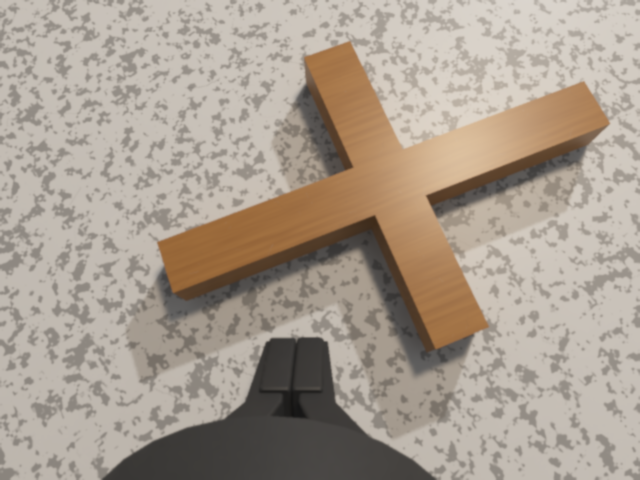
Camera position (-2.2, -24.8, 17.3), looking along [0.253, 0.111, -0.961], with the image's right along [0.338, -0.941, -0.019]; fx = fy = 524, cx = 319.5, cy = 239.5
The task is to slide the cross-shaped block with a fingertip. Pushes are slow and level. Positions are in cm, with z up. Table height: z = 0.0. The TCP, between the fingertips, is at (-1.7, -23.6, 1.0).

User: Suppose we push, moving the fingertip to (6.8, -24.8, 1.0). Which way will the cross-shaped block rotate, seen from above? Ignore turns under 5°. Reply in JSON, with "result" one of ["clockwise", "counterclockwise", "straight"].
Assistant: {"result": "straight"}
